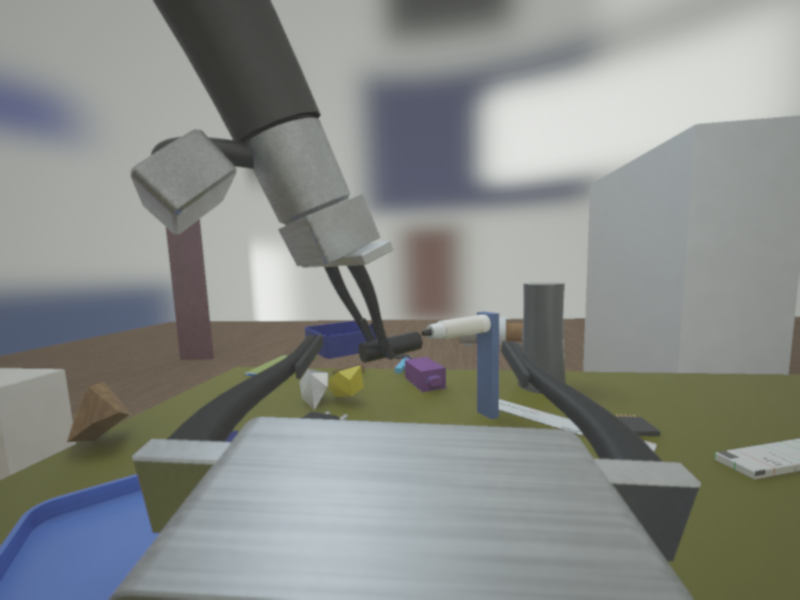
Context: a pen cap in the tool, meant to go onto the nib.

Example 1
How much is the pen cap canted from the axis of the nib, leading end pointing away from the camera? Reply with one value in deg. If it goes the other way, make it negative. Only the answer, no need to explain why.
-3
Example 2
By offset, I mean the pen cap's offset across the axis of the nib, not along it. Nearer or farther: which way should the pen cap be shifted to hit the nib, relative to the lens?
Nearer
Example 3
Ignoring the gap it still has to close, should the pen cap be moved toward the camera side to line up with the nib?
Yes
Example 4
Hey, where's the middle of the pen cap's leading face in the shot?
(417, 340)
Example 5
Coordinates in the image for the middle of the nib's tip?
(422, 333)
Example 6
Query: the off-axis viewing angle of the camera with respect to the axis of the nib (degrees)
55°
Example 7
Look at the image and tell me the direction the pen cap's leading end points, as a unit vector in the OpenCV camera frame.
[0.86, -0.14, 0.49]
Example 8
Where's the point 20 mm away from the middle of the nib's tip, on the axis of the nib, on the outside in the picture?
(401, 336)
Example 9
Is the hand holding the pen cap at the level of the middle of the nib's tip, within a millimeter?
yes
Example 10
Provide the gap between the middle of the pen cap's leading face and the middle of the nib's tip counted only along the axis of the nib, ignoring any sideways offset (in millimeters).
1 mm
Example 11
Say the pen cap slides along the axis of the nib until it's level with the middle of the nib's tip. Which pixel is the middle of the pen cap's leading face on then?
(418, 340)
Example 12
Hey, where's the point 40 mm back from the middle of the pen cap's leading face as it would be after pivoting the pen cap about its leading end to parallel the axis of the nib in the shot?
(374, 348)
